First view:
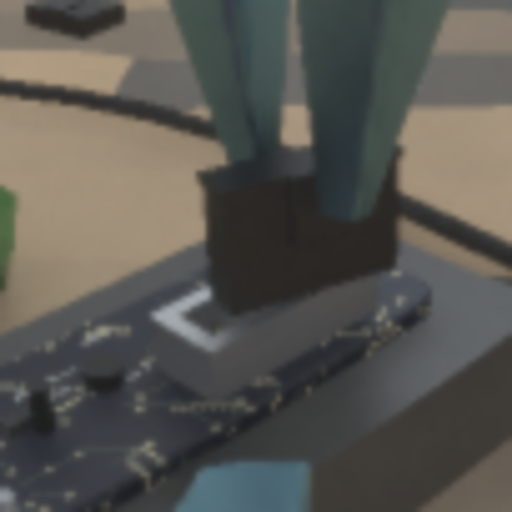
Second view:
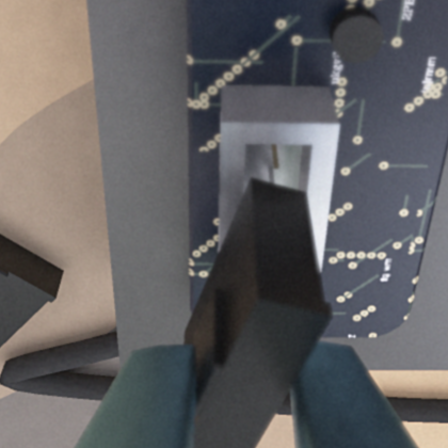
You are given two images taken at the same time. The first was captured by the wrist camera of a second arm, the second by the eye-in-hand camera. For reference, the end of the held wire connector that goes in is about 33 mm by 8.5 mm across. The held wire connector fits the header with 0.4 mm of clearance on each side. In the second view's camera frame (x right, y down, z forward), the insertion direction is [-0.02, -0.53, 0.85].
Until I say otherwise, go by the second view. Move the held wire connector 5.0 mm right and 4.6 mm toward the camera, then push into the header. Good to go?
No. Roll the held wire connector 17° counterclockwise, as seen from its back end. Then make that move, and push it straight in.

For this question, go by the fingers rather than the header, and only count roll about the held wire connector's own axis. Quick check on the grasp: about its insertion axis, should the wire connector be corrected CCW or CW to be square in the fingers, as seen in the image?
CCW

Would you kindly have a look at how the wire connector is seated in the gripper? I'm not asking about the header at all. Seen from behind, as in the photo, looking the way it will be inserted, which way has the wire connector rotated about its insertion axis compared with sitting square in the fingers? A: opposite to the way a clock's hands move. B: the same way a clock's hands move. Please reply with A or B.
B
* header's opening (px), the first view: (267, 287)
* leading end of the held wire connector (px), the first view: (305, 282)
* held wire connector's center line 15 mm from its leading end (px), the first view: (303, 207)
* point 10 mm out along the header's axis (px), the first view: (264, 237)
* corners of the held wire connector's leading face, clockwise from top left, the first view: (209, 295), (373, 248), (397, 268), (230, 318)
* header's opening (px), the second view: (272, 237)
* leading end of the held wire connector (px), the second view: (241, 265)
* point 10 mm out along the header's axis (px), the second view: (276, 285)
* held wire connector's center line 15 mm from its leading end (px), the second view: (243, 343)
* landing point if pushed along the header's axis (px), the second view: (241, 262)
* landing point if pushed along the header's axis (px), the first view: (305, 285)
